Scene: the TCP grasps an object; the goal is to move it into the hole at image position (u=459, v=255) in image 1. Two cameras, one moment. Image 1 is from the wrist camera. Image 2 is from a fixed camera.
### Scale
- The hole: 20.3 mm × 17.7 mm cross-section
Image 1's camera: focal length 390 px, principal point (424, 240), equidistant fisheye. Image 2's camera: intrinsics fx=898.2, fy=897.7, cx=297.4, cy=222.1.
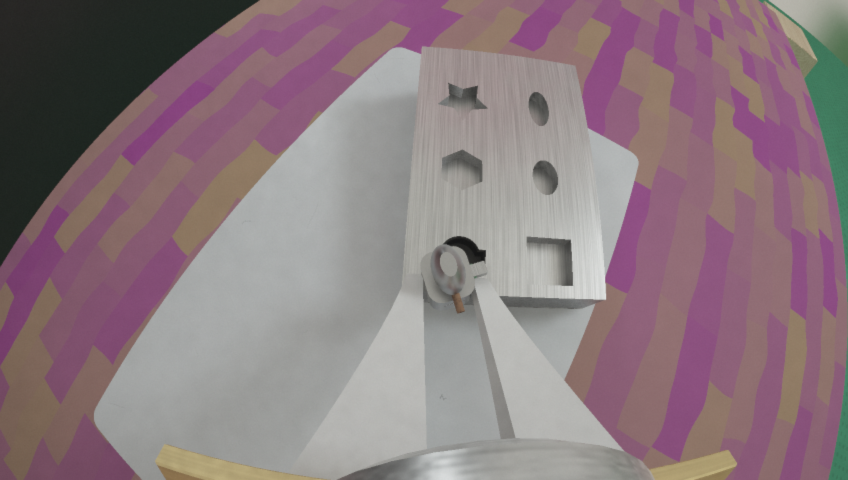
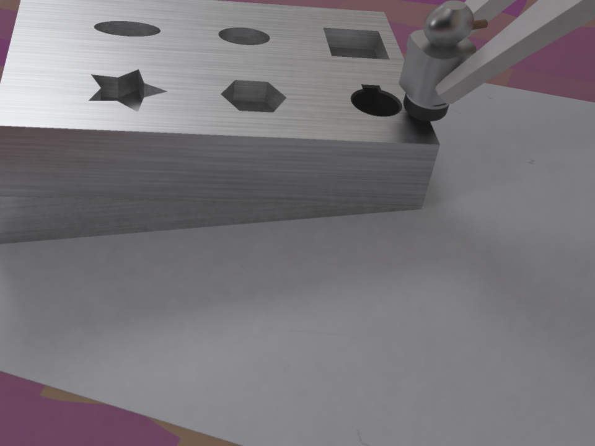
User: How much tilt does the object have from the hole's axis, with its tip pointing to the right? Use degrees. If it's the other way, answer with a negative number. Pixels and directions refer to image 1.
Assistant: 4
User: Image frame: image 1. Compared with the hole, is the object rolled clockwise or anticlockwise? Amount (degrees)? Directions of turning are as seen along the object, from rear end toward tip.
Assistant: 20° anticlockwise
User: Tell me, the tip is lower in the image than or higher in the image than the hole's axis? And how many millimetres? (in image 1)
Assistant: 16.3 mm lower
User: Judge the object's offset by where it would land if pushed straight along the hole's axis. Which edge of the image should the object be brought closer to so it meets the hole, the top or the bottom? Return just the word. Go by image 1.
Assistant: top
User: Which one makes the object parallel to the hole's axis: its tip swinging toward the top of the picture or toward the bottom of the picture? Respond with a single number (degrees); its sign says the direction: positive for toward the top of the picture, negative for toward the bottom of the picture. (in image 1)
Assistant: 1
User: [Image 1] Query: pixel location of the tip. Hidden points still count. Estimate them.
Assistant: (446, 289)
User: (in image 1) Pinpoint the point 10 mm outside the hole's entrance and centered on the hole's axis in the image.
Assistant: (462, 249)
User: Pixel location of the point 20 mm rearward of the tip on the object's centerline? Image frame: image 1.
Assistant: (447, 279)
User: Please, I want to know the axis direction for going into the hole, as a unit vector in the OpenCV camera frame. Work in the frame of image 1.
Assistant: [-0.04, 0.31, 0.95]
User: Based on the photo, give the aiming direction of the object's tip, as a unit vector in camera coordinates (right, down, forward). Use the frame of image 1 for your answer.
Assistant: [0.03, 0.32, 0.95]
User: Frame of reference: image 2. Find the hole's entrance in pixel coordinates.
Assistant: (376, 102)
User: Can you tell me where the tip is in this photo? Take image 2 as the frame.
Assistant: (424, 108)
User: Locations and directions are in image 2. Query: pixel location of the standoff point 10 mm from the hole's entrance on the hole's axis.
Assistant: (381, 78)
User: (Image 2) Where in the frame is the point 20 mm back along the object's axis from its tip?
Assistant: (437, 62)
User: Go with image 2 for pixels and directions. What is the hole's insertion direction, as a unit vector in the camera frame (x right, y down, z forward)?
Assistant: [-0.14, 0.77, 0.63]
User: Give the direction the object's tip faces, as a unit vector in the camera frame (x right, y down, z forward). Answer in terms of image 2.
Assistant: [-0.14, 0.72, 0.68]
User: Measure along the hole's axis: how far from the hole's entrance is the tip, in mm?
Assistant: 2.1 mm
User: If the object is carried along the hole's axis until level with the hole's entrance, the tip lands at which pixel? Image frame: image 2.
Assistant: (423, 113)
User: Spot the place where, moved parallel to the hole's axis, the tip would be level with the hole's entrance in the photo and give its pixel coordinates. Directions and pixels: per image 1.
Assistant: (445, 289)
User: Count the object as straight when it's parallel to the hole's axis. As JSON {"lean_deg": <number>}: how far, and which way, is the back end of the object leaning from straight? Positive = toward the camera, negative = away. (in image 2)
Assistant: {"lean_deg": 4}
